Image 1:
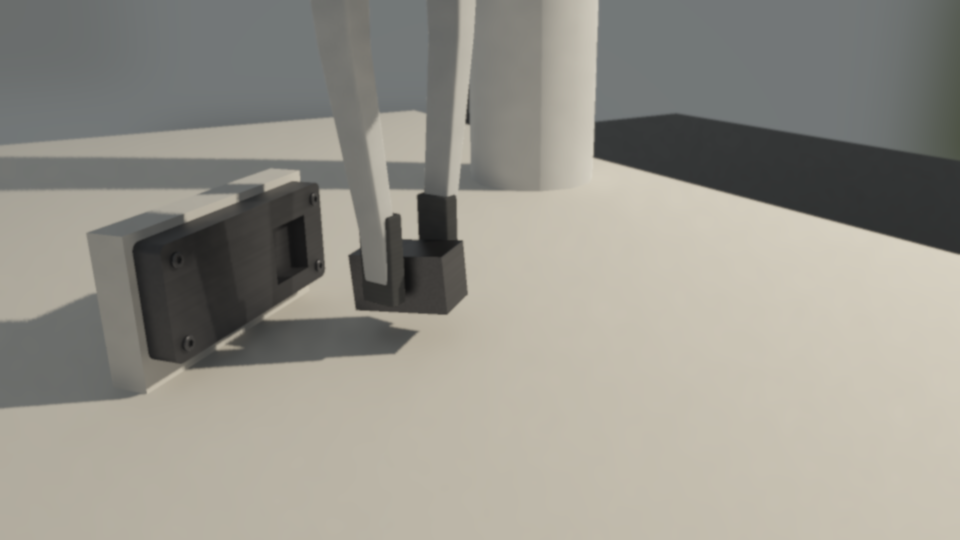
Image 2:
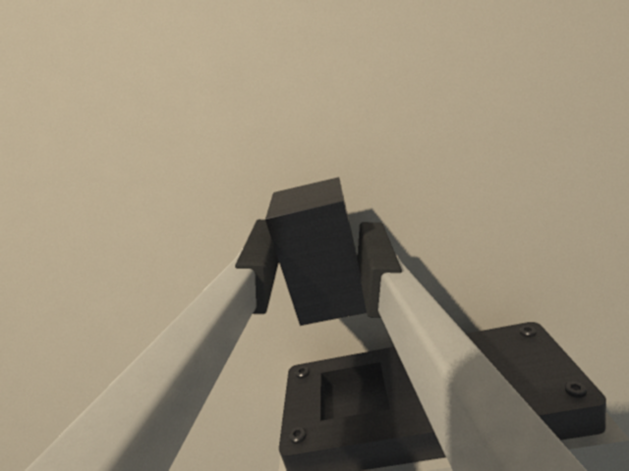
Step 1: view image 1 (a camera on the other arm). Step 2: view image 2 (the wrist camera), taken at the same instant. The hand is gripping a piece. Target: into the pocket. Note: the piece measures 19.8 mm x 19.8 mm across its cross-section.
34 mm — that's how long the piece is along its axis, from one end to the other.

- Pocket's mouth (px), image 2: [352, 389]
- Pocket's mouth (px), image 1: [291, 249]
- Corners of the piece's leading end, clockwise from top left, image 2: [302, 288], [361, 275], [369, 312], [299, 326]

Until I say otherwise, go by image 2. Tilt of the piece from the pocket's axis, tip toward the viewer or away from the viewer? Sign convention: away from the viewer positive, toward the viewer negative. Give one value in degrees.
4

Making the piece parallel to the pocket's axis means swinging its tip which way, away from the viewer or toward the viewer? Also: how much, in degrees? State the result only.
4° toward

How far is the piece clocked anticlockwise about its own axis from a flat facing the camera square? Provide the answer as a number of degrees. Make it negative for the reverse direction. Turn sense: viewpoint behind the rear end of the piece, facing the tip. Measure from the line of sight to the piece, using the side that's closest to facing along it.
-6
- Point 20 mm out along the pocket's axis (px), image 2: [338, 337]
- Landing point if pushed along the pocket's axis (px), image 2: [352, 376]
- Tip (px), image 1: [365, 273]
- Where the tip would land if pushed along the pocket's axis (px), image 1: [291, 265]
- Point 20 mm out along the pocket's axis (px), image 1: [340, 254]
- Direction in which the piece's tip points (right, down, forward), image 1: [-0.94, -0.03, 0.34]

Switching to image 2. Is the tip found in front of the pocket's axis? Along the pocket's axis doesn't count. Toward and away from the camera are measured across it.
No
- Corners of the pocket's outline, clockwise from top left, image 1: [272, 229], [304, 214], [308, 267], [277, 285]
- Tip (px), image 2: [332, 299]

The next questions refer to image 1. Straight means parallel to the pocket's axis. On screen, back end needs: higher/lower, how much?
Lower, 4°

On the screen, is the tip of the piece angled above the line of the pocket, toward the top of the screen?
No
